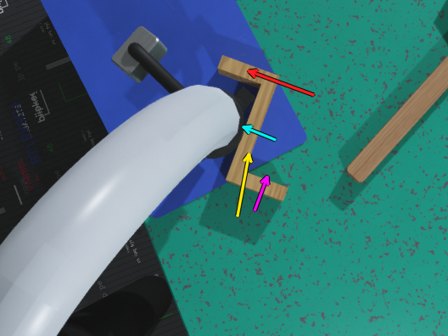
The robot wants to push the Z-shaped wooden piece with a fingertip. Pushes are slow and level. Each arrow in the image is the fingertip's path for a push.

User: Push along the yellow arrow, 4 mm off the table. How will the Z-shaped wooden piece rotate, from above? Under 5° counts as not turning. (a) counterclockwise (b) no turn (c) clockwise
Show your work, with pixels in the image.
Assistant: The push goes from (237, 215) to (248, 154).
In the image, it goes mostly up.
The center of mass is at (252, 129).
The push's line passes through the center of mass.
Pushing up, through the center of mass, slides it with almost no turn.
Answer: b
